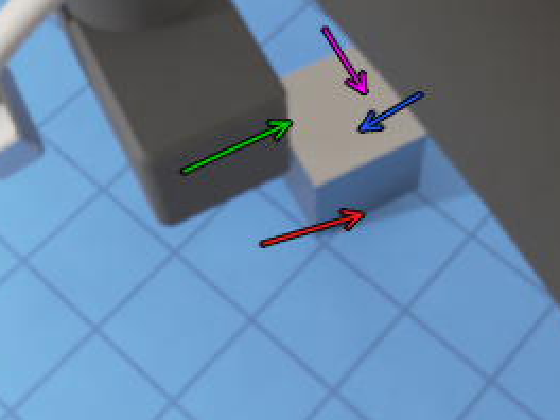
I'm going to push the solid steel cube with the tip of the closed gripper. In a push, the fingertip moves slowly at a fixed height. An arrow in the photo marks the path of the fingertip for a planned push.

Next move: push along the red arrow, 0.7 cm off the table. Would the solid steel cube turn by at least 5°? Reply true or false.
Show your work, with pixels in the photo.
The push goes from (262, 244) to (361, 214).
In the photo, it goes mostly right.
The center of mass is at (341, 140). Projected to the push's height, it's at (340, 161).
The push's line passes below the center of mass.
Pushing right, below the center of mass, turns it counterclockwise.
Answer: true
